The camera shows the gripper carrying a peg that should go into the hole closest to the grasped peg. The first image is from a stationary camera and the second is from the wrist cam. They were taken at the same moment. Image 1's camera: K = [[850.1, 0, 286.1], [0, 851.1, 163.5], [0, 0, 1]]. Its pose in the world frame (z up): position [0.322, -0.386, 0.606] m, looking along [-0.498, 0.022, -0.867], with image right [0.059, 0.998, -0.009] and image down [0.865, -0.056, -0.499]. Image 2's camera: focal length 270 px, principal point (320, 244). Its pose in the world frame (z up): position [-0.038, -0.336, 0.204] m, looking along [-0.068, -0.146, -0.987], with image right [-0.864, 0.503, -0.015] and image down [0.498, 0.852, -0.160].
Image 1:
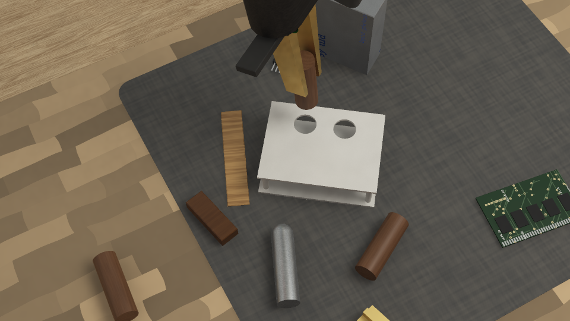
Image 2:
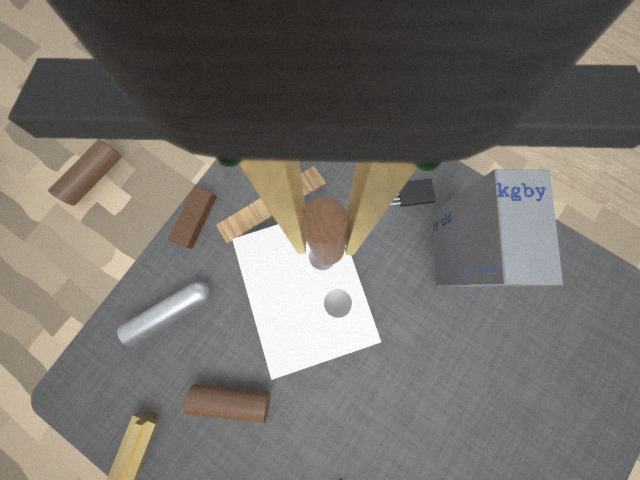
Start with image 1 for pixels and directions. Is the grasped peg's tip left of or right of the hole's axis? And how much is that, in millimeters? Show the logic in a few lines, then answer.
Lower end at (306, 100), hole at (305, 124)
Gap along the axis ≈ 29.2 mm
Pushed straight in, it lands at (306, 120)
Its miss has a component of 1.1 px right
Scale that way ≈ 1.24 px/mm
Offset = 1.1 / 1.24 = 0.9 mm
So: right, 0.9 mm

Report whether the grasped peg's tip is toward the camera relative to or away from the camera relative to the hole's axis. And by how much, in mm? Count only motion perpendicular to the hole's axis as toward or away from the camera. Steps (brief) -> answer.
Lower end at (306, 100), hole at (305, 124)
Gap along the axis ≈ 29.2 mm
Pushed straight in, it lands at (306, 120)
Its miss has a component of 3.6 px away from the camera
Scale that way ≈ 1.04 px/mm
Offset = 3.6 / 1.04 = 3.5 mm
So: away, 3.5 mm

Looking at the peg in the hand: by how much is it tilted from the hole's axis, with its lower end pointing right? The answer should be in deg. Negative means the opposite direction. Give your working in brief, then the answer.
Lower end at (306, 100)
50 mm back along its center line: (302, 62)
If it were straight, that would be at (307, 61)
The difference has a component of 5.1 px left
At about 1.37 px/mm, that's 5.1 / 1.37 = 3.7 mm
Its back end leans asin(3.7 / 50) = 4° that way, so its lower end points right
So: 4
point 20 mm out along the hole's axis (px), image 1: (305, 110)
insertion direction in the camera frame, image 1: [0.01, 0.50, 0.87]
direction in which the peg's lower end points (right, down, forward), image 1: [0.08, 0.48, 0.87]
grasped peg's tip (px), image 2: (328, 249)
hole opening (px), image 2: (322, 256)
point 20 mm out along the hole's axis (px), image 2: (322, 252)
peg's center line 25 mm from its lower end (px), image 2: (326, 238)
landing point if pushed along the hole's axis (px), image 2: (327, 255)

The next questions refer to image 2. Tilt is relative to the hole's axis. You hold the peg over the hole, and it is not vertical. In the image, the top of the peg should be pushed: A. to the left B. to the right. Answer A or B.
B

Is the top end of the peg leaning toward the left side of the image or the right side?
Left side
